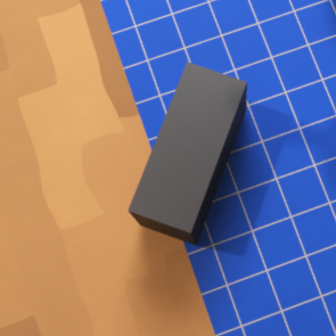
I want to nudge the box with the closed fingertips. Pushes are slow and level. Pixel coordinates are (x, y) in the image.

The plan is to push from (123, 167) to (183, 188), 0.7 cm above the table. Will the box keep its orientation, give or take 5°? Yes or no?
No

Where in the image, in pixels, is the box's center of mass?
(191, 156)

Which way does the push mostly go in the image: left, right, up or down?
right
